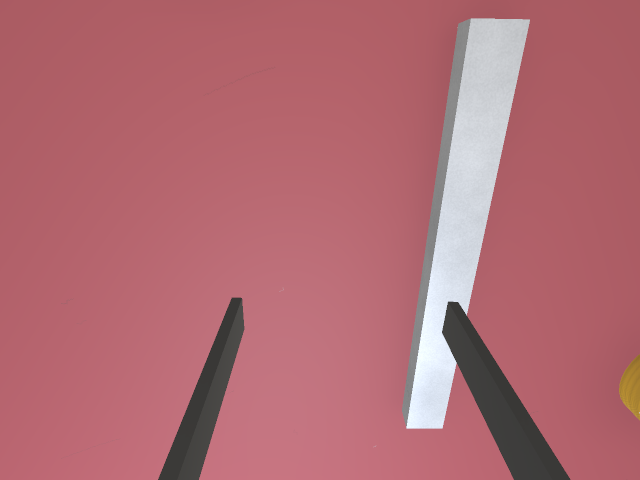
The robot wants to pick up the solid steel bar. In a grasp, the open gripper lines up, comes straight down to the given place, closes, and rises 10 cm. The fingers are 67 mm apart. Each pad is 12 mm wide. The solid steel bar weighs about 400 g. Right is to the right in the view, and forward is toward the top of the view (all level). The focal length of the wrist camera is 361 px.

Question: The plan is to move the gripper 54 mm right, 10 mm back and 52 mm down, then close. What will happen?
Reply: It's held firmly, and lifts cleanly.

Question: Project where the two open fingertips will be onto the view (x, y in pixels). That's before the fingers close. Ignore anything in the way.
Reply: [379, 267] and [519, 269]

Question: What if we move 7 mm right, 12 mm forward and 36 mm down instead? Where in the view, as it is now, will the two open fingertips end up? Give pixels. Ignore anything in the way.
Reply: [276, 236] and [438, 239]
